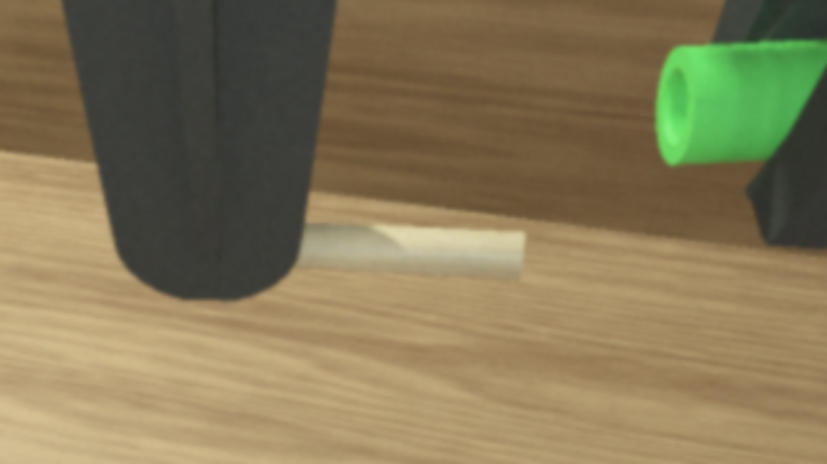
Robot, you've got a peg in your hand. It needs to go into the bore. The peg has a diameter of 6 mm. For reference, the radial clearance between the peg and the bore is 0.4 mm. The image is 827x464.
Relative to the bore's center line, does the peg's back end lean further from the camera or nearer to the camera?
further
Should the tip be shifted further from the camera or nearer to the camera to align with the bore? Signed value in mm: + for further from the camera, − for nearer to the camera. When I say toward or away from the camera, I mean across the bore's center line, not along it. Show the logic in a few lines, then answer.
Tip at [522, 256], bore at [675, 106]
Gap along the axis ≈ 12.4 mm
Pushed straight in, it lands at [620, 252]
Its miss has a component of 49.9 px further from the camera
Scale that way ≈ 2.65 px/mm
Offset = 49.9 / 2.65 = 18.8 mm
=> -18.8
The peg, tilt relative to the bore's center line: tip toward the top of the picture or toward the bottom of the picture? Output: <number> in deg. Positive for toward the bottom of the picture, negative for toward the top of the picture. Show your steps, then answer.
Tip at [522, 256]
20 mm back along its center line: [364, 248]
If it were straight, that would be at [364, 263]
The difference has a component of 13.5 px toward the top of the picture
At about 7.89 px/mm, that's 13.5 / 7.89 = 1.7 mm
Its back end leans asin(1.7 / 20) = 5° that way, so its tip points toward the bottom of the picture
=> 5
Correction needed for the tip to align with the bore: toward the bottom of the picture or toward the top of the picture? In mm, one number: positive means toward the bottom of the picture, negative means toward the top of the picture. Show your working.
Tip at [522, 256], bore at [675, 106]
Gap along the axis ≈ 12.4 mm
Pushed straight in, it lands at [620, 252]
Its miss has a component of 142.8 px toward the bottom of the picture
Scale that way ≈ 8.74 px/mm
Offset = 142.8 / 8.74 = 16.3 mm
=> -16.3
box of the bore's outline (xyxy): [664, 74, 685, 138]
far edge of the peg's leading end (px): [521, 255]
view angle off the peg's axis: 87 degrees
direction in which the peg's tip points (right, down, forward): [0.98, 0.08, -0.17]
